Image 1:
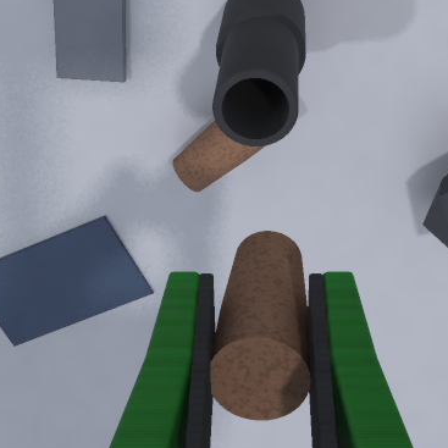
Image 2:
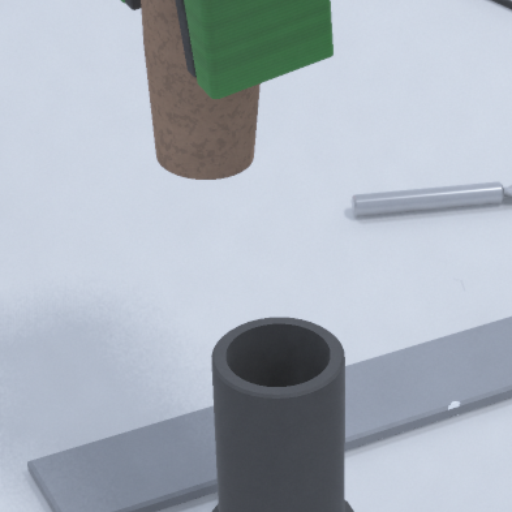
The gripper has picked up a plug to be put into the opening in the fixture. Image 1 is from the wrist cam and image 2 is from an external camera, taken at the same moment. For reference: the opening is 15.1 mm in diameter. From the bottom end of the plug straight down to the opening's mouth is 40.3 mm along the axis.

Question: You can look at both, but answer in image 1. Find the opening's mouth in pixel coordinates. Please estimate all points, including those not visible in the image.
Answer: (255, 109)

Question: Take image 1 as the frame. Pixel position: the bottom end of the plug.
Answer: (268, 259)

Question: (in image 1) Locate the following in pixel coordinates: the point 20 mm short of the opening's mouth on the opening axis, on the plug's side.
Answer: (251, 151)

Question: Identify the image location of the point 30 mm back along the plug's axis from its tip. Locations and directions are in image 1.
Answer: (259, 366)

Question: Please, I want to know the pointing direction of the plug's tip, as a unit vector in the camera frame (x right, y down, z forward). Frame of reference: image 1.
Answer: [0.05, -0.37, 0.93]

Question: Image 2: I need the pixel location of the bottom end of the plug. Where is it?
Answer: (205, 155)

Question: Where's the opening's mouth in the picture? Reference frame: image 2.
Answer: (278, 354)

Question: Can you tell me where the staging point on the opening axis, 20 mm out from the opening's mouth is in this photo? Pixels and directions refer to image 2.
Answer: (275, 242)

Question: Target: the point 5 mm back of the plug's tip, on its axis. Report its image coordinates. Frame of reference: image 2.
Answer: (204, 121)

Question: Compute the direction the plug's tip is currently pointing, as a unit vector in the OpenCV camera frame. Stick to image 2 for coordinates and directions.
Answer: [-0.11, 0.81, 0.57]

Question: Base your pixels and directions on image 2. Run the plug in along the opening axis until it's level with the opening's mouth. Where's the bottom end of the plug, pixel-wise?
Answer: (216, 395)

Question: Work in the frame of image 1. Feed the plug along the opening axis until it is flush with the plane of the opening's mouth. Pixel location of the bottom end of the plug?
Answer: (273, 156)

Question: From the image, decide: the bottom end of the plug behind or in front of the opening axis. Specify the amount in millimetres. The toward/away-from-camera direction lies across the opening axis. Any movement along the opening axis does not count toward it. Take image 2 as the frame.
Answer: in front, 8.9 mm

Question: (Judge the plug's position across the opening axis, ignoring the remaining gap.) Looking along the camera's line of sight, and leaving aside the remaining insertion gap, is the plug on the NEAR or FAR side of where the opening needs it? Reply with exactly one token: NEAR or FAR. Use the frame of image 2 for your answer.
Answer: NEAR

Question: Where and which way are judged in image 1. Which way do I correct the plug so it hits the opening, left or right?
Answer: left

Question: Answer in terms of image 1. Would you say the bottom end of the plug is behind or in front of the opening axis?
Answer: behind
